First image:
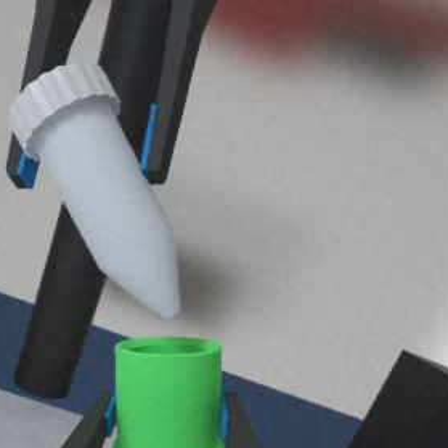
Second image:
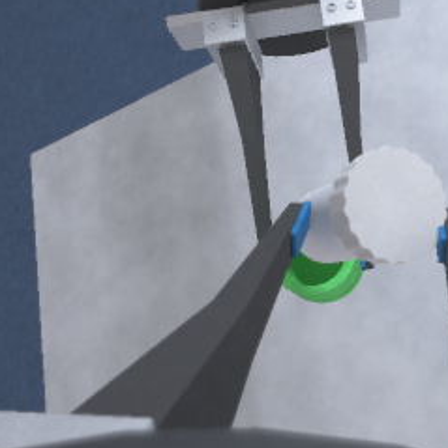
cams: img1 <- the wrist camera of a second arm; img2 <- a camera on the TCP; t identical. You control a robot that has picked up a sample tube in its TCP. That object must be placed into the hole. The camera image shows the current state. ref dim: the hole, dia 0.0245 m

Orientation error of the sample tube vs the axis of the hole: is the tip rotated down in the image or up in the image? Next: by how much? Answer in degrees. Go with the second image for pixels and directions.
1° up
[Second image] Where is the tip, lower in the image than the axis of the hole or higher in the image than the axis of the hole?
Higher
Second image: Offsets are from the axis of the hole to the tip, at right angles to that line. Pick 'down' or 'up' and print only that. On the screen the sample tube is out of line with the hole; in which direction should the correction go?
down
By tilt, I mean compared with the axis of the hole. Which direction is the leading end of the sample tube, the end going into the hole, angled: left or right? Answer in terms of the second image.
left
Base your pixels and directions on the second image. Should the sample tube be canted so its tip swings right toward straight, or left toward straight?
Right
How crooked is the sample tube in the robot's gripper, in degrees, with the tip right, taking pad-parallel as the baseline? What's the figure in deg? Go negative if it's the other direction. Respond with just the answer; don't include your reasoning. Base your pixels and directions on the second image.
-29
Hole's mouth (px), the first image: (168, 344)
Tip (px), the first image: (171, 316)
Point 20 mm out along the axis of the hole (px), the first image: (169, 276)
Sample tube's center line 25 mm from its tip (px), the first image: (129, 236)
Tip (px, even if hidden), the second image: (302, 233)
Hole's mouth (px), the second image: (311, 250)
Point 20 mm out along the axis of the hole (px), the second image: (302, 243)
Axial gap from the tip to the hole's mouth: 9.1 mm
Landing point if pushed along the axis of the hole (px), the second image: (306, 236)
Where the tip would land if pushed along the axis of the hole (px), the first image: (171, 348)
